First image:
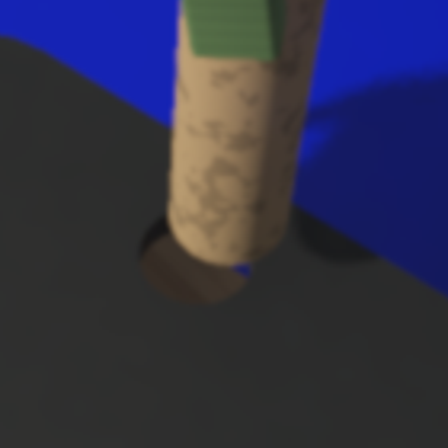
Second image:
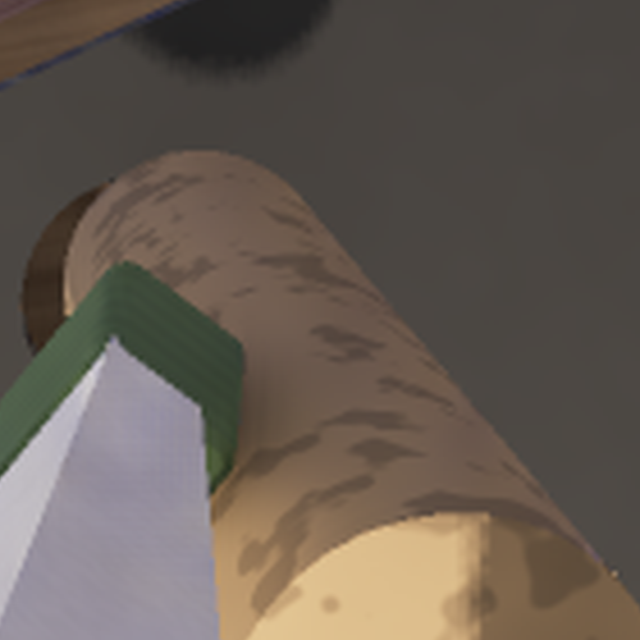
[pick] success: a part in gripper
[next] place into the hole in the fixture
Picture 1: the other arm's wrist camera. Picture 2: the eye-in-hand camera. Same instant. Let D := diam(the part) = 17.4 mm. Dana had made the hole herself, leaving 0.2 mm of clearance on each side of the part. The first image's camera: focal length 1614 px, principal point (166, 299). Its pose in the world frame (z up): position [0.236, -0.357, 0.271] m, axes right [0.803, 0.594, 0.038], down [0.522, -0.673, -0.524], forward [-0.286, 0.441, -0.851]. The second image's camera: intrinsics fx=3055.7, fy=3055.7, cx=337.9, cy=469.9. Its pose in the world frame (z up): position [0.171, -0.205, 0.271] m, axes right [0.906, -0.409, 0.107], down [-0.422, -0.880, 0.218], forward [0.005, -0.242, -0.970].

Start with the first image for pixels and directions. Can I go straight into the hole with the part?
Not yet. Swing the part's rear end 4° further from the camera, pivoting on its tip. Shift the part 4.2 mm to the left. Then push it straight in.
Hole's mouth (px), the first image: (196, 255)
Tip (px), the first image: (228, 213)
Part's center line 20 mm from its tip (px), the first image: (237, 137)
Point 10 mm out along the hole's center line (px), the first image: (199, 218)
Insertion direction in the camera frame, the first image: [-0.04, 0.52, 0.85]
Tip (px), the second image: (198, 283)
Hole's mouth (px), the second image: (150, 303)
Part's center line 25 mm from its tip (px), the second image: (246, 370)
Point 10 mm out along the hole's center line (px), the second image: (158, 328)
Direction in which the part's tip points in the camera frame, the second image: [-0.15, -0.26, 0.95]
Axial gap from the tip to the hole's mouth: 12.3 mm
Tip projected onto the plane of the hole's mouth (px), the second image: (186, 255)
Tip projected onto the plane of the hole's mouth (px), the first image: (222, 259)
